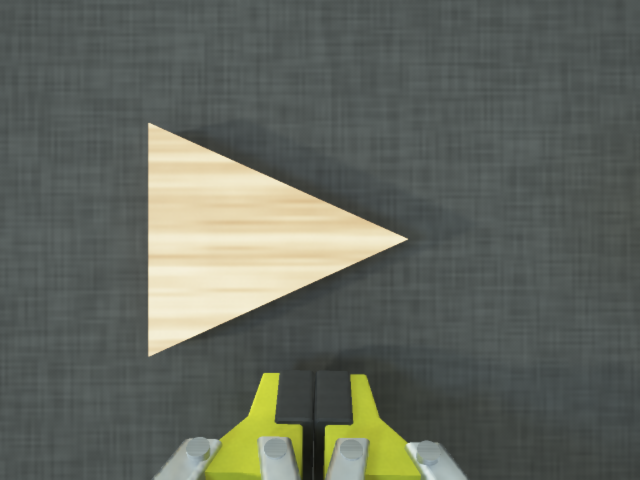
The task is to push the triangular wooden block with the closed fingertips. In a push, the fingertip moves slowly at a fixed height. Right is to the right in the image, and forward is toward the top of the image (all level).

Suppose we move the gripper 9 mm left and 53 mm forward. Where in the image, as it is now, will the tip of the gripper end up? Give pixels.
(276, 189)

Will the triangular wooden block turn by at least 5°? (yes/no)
yes
